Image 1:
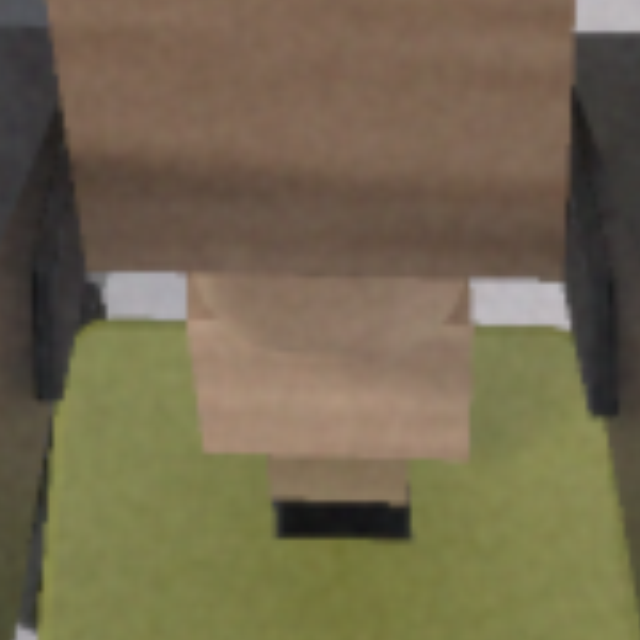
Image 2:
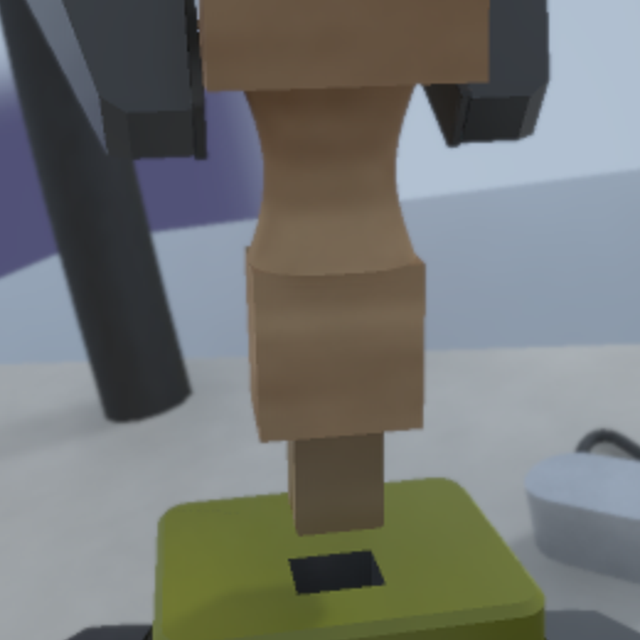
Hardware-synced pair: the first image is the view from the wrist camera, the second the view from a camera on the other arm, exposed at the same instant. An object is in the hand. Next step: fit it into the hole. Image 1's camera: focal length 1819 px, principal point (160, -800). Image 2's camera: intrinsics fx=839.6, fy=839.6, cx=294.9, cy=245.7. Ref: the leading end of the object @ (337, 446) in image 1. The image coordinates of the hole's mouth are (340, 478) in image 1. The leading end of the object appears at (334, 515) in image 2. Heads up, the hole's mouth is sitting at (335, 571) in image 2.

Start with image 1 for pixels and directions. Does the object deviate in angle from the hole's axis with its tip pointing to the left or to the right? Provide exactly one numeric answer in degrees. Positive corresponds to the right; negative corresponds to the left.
0.1
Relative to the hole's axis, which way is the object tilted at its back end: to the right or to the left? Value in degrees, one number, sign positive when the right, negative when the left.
-0.1
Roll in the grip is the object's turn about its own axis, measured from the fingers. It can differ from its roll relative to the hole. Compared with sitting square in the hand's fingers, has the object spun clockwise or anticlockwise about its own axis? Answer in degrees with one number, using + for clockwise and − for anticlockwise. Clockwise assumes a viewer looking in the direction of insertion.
0.0
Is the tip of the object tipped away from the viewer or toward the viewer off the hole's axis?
toward
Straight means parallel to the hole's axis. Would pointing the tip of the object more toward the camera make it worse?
Yes
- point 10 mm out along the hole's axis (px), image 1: (337, 399)
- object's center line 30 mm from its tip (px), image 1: (319, 77)
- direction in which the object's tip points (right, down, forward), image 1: [0.08, 0.83, 0.55]
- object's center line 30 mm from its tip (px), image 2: (328, 93)
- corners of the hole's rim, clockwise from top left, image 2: (288, 559), (371, 549), (386, 584), (297, 595)
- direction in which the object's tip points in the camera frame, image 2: [0.03, 0.97, 0.25]
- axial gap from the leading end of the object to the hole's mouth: 4.4 mm
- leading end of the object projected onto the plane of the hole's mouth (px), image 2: (336, 570)
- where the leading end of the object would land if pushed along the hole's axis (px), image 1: (339, 480)
